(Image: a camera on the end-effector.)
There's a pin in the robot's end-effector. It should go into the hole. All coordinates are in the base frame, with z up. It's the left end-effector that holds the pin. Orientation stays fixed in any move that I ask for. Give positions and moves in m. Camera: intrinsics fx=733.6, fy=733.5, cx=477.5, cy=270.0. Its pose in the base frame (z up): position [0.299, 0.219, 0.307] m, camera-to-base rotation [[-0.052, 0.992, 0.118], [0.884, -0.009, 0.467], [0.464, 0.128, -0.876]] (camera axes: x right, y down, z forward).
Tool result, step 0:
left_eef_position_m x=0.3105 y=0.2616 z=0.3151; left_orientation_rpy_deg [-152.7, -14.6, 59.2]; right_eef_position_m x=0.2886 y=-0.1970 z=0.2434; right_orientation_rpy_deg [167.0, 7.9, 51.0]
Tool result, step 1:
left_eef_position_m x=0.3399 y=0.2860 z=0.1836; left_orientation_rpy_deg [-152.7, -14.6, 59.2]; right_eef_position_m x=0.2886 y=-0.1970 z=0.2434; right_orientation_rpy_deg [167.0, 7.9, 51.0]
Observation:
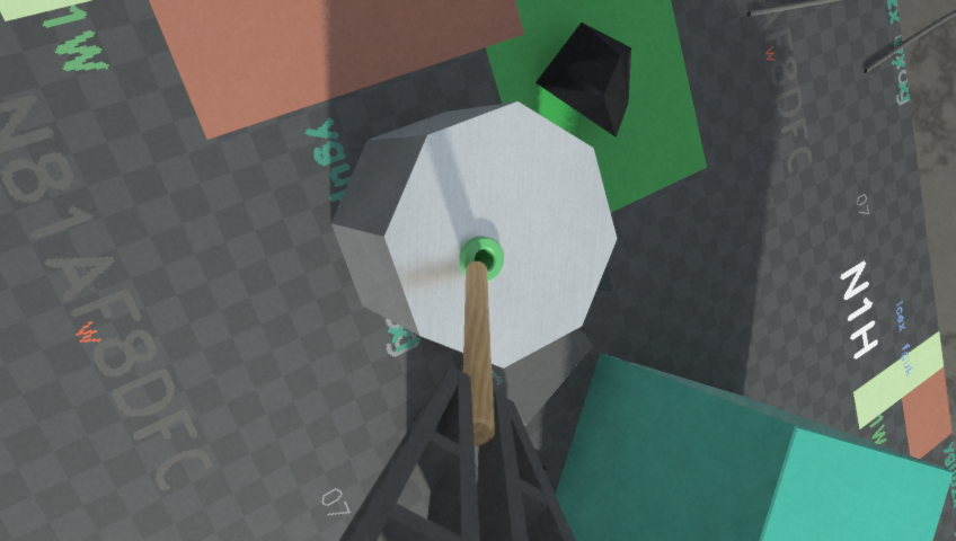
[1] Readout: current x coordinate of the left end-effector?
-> 0.3399 m

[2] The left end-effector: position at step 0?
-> x=0.3105 y=0.2616 z=0.3151
